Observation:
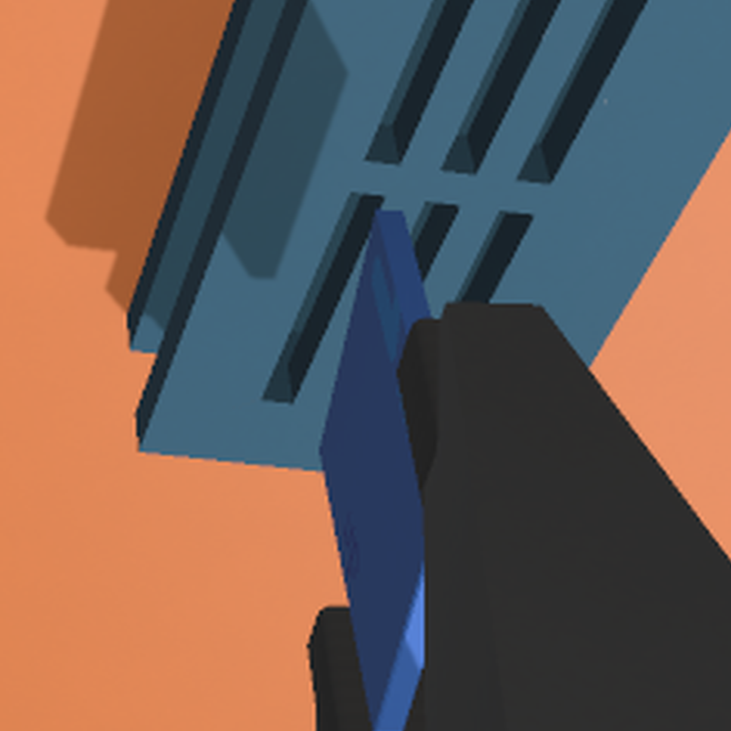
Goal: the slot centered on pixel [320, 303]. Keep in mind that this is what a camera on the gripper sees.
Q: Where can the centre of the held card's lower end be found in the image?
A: [358, 334]
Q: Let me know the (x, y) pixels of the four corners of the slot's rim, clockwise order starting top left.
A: [350, 191], [386, 196], [293, 403], [260, 400]
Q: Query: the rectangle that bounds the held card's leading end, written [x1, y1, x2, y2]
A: [318, 208, 402, 449]
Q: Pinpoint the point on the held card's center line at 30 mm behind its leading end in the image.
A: [418, 599]
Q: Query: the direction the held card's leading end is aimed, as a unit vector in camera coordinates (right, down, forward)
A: [0.01, -0.70, 0.72]
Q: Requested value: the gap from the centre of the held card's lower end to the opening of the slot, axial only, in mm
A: 9.9 mm
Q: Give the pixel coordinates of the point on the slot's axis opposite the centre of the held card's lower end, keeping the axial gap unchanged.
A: [334, 389]
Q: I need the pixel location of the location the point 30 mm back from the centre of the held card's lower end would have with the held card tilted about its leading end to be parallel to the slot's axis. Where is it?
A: [412, 638]
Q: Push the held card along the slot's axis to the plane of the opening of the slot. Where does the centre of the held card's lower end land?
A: [343, 247]
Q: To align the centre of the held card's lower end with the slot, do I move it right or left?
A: Left
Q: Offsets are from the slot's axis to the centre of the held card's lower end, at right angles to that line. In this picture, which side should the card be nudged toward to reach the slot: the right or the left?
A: It should be nudged toward the left.
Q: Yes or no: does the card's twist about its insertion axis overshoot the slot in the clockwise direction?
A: No
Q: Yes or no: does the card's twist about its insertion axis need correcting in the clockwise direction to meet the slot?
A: Yes
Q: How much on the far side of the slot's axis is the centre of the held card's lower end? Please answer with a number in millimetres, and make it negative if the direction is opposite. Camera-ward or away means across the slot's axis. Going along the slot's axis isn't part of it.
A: -5.9
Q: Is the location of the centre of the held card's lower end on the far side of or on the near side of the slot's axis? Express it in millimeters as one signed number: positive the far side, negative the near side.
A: -5.9
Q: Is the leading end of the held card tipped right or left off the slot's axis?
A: Left
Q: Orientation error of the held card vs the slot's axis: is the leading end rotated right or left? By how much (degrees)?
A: Left, 2°
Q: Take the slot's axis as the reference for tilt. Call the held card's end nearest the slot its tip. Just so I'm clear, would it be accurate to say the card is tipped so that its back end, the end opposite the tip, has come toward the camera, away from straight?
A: Yes
